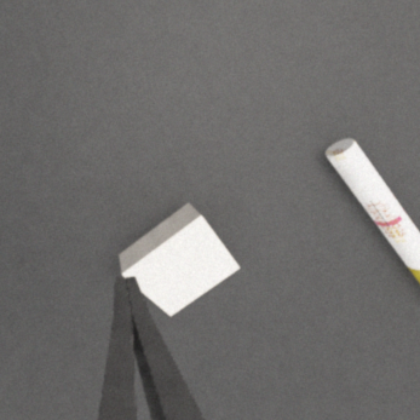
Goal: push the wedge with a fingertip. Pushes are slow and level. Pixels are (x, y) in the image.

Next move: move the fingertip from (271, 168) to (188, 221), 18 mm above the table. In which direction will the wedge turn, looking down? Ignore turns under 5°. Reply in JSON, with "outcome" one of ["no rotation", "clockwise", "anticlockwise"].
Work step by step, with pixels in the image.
In the image, it goes mostly left.
The center of mass is at (175, 258). Projected to the push's height, it's at (177, 263).
The push's line passes above the center of mass.
Pushing left, above the center of mass, turns it counterclockwise.
Answer: {"outcome": "anticlockwise"}
